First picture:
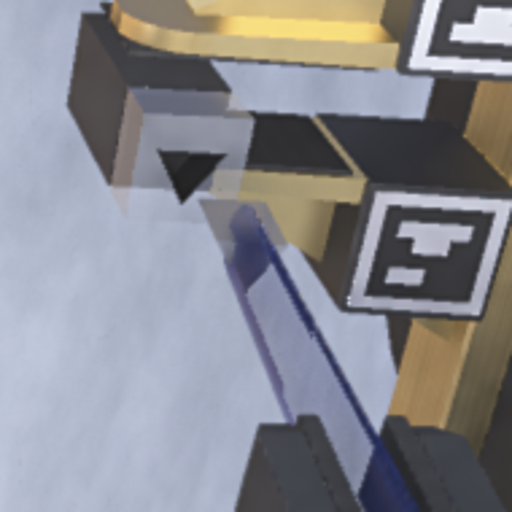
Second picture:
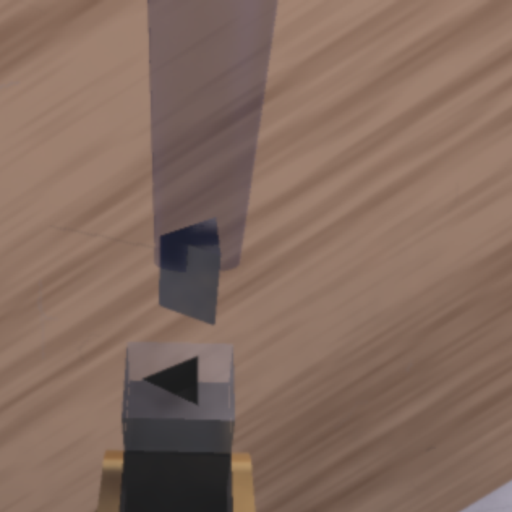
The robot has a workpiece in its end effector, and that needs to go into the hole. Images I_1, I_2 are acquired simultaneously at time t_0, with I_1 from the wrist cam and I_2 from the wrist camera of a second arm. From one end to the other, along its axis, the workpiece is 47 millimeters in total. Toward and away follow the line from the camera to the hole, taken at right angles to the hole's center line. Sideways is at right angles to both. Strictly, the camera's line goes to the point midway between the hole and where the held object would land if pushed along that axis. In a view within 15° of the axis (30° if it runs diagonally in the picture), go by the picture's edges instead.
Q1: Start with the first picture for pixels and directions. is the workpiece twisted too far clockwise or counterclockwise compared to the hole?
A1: counterclockwise

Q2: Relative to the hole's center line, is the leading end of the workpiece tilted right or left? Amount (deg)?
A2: 4 degrees right

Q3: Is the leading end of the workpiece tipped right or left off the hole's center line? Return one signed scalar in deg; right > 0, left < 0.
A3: 4

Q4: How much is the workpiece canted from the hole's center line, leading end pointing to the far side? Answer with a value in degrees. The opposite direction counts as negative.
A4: 4

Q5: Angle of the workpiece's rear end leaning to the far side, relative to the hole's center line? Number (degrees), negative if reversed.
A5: -4

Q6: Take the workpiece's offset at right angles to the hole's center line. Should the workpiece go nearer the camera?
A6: No

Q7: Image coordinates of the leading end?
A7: [228, 215]

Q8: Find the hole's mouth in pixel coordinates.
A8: [189, 170]

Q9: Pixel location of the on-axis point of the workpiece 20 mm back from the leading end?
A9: [285, 337]

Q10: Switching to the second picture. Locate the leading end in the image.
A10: [194, 306]

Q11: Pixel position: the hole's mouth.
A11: [179, 379]

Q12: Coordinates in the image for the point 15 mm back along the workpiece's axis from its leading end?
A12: [203, 164]

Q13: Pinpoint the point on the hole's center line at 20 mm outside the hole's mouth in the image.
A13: [182, 234]

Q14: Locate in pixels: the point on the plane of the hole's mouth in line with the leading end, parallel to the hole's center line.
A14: [191, 379]

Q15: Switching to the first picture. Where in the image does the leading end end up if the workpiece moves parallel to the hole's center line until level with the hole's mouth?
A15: [191, 158]
